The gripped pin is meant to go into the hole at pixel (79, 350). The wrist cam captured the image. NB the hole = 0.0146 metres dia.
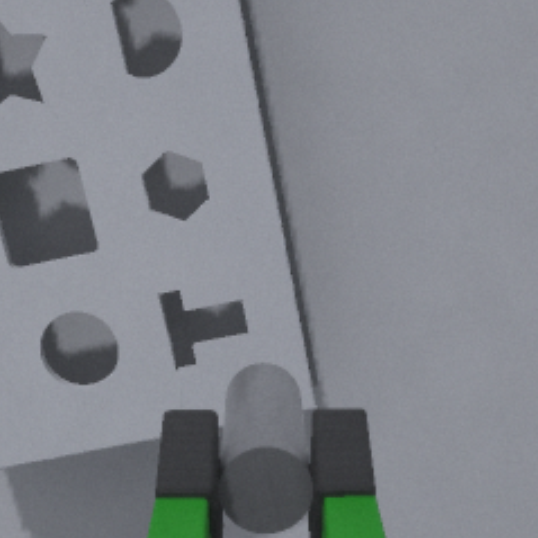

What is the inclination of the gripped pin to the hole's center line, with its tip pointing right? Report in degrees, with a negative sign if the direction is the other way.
-1
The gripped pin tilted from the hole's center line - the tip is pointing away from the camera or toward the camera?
toward
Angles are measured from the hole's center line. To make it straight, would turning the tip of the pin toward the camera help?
No
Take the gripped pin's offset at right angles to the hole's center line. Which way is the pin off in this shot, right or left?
It's off to the right.
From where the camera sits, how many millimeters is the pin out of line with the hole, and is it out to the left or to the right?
33.7 mm, to the right
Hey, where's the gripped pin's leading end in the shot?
(263, 399)
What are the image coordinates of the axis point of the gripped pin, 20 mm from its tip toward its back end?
(264, 439)
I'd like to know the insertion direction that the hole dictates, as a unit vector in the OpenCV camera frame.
[-0.01, -0.37, 0.93]
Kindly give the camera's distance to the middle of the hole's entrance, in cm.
19.5 cm
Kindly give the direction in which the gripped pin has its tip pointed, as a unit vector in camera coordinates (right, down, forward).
[-0.02, -0.39, 0.92]
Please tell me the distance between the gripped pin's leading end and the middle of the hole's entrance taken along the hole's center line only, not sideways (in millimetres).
17.0
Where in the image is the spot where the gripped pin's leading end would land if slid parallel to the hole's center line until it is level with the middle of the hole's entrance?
(263, 373)
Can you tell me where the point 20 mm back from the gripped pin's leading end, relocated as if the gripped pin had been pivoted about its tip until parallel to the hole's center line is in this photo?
(263, 435)
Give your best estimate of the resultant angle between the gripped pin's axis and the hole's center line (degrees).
2
